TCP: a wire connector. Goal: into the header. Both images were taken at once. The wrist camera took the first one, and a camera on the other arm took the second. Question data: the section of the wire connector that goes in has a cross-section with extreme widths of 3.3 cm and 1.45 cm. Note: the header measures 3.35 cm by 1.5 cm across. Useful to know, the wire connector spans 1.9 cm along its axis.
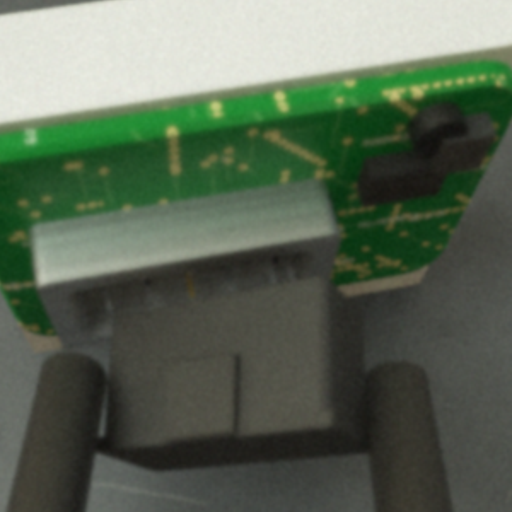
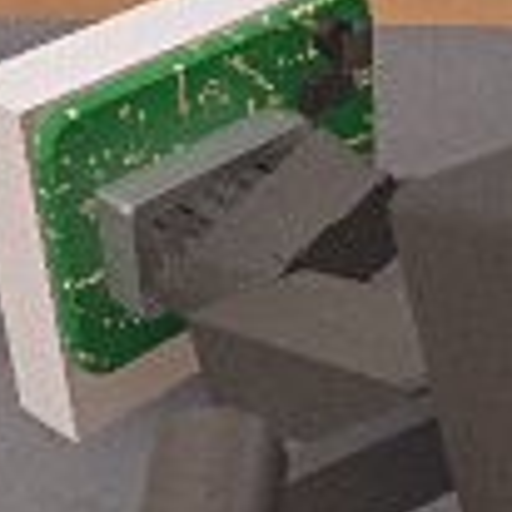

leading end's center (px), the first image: [235, 315]
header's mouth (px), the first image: [193, 296]
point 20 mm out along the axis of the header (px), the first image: [222, 429]
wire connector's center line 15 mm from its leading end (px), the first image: [233, 419]
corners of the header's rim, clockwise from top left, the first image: [65, 292], [315, 249], [304, 299], [83, 339]
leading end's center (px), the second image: [269, 215]
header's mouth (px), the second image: [230, 219]
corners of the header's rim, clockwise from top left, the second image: [147, 220], [299, 143], [304, 219], [158, 299]
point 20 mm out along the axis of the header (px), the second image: [314, 263]
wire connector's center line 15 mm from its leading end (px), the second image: [317, 259]
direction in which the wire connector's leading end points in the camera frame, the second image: [-0.59, -0.56, 0.59]
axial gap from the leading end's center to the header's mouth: 4 mm
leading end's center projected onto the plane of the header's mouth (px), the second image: [252, 207]
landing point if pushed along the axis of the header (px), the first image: [229, 289]

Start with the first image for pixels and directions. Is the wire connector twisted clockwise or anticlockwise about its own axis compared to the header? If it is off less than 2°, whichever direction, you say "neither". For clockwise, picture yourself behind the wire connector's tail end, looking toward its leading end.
anticlockwise

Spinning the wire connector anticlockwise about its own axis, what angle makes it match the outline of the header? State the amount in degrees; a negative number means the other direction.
-30

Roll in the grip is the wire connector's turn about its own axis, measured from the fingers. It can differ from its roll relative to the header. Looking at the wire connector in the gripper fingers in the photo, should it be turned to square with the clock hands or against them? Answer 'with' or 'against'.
with

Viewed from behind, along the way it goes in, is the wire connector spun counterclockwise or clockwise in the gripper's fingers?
counterclockwise

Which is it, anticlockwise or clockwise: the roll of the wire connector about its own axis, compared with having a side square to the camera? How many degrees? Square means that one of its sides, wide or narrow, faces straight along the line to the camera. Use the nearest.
anticlockwise, 29°

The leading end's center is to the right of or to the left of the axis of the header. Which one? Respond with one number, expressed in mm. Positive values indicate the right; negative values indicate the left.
+5

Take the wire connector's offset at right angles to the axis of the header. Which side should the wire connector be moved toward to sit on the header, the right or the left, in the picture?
left

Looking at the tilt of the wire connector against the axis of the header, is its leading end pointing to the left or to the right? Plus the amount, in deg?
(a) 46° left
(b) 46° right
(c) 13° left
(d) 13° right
d

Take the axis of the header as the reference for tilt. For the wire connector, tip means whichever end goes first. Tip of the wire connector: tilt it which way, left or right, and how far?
13° to the left

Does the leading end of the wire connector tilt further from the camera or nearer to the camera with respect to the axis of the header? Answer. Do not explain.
nearer

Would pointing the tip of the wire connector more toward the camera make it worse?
Yes

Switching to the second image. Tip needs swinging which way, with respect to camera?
Toward the camera.
